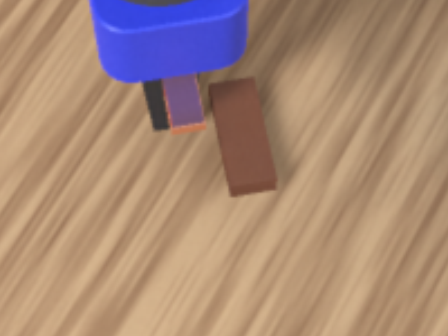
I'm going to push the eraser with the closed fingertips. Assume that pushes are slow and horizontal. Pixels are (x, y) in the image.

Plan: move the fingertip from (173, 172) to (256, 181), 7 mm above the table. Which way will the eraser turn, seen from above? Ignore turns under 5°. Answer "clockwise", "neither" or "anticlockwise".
anticlockwise
